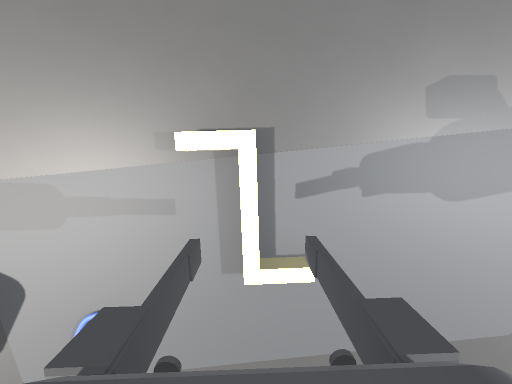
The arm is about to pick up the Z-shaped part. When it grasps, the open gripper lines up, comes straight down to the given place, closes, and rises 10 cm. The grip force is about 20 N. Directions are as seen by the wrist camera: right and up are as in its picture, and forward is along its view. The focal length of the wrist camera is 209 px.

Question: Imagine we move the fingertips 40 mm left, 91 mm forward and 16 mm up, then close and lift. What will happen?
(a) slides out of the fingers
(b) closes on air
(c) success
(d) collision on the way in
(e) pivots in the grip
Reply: d
